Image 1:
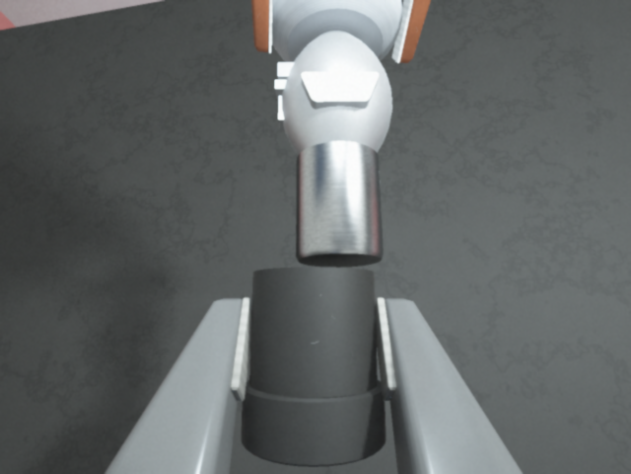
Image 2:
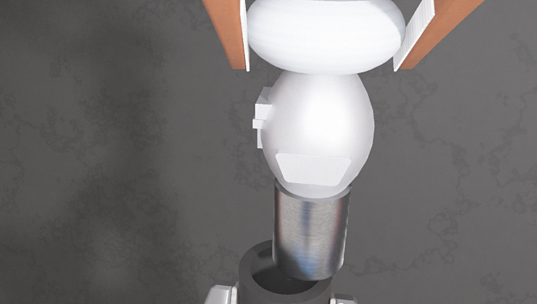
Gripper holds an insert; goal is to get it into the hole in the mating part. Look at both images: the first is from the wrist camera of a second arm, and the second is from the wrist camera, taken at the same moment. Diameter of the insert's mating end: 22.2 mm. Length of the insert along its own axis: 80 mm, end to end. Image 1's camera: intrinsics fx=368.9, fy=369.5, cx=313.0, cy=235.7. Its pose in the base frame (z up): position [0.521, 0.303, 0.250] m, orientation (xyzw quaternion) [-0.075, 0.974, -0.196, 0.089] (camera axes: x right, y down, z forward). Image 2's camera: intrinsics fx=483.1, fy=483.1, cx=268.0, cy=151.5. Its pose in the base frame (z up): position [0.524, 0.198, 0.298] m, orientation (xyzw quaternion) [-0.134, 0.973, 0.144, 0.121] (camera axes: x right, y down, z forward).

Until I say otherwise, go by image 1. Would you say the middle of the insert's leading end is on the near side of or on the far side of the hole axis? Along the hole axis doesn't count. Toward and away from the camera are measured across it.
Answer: Far side

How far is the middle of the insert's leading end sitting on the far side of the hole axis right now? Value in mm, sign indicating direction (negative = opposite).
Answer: 2

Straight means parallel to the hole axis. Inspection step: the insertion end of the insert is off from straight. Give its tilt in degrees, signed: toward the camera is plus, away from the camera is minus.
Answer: 3°

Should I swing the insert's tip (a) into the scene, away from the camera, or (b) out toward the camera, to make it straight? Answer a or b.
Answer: a
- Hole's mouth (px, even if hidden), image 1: [313, 273]
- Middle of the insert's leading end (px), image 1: [339, 261]
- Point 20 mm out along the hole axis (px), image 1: [313, 195]
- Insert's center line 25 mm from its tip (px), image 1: [337, 169]
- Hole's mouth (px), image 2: [285, 268]
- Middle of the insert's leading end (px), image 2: [307, 258]
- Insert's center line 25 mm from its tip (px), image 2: [312, 189]
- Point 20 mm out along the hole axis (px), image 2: [288, 216]
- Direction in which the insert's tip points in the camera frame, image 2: [-0.02, 0.90, 0.43]
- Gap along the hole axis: 3 mm
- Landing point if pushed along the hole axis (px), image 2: [306, 266]
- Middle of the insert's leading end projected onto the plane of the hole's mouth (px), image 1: [339, 273]
